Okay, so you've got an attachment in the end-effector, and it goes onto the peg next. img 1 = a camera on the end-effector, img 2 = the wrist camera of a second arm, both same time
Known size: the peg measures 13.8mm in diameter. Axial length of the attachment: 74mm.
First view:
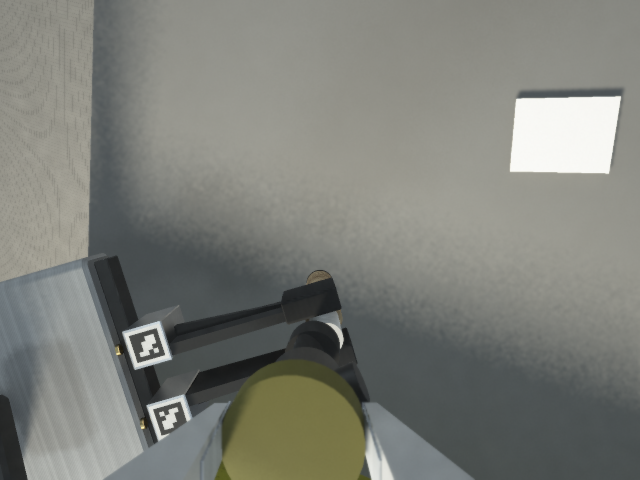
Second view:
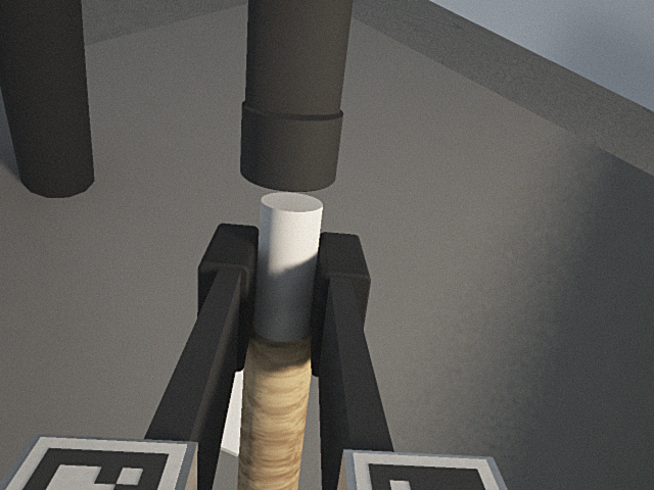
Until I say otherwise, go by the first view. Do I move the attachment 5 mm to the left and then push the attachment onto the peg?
No. That move goes the wrong way. Tilt the attachment's back end 5° to the right, pivoting on its leading end. Shift the attachment 5 mm to the right. Then slide it straight on.
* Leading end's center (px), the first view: (314, 345)
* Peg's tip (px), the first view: (326, 339)
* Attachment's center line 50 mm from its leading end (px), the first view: (301, 401)
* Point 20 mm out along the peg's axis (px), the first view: (328, 355)
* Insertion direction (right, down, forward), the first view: [-0.02, -0.09, 1.00]
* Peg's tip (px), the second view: (292, 201)
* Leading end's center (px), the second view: (288, 174)
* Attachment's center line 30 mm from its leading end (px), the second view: (300, 17)
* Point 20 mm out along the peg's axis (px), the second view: (299, 110)
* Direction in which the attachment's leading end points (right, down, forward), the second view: [-0.11, 0.88, 0.46]
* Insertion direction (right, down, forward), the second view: [-0.11, 0.92, 0.38]
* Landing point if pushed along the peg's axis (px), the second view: (285, 207)
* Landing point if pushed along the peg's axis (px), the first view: (314, 339)
